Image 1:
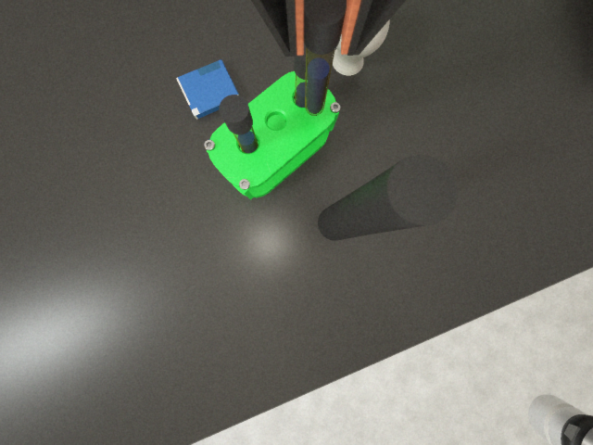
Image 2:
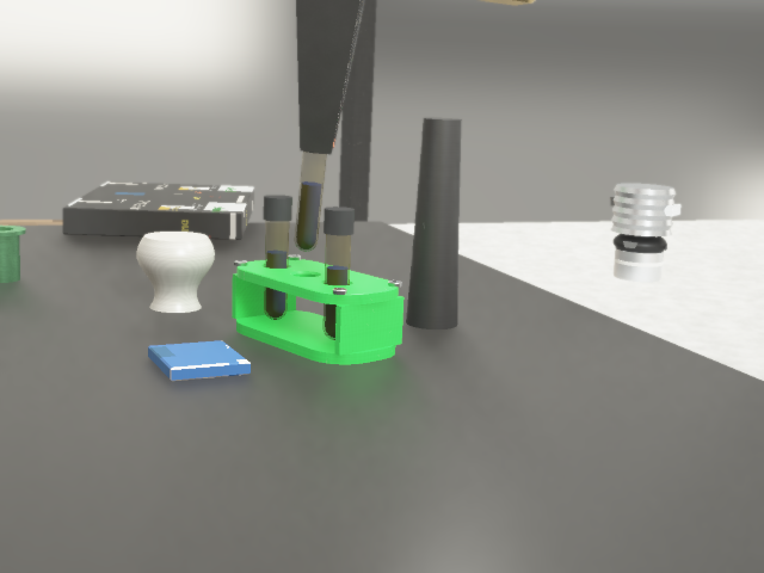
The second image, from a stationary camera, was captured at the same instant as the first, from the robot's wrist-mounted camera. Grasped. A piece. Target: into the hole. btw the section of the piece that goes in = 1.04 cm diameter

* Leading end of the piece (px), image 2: (304, 251)
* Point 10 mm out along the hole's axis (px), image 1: (275, 108)
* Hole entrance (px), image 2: (305, 274)
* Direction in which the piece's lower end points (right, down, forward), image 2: [-0.12, 0.96, 0.26]
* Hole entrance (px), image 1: (276, 119)
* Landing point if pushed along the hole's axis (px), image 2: (304, 264)
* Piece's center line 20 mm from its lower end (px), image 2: (309, 207)
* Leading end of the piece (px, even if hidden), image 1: (314, 110)
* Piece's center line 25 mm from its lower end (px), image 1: (317, 78)
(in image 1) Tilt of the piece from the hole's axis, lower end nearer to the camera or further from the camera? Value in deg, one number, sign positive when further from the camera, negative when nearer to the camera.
4.5
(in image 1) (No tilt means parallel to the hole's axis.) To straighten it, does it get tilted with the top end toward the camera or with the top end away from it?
Top away
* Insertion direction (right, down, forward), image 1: [-0.04, 0.09, 1.00]
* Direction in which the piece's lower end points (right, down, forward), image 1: [0.03, 0.01, 1.00]
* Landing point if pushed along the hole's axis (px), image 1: (312, 117)
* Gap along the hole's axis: 6.3 mm
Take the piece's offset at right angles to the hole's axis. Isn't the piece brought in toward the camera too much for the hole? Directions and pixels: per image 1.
No
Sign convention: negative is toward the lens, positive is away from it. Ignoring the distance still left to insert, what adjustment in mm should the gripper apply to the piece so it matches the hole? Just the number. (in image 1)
-3.1
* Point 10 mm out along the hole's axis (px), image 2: (306, 251)
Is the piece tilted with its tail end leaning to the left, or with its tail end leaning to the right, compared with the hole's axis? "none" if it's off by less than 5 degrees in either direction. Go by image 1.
none
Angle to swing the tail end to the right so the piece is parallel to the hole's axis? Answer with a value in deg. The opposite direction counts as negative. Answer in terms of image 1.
3.6
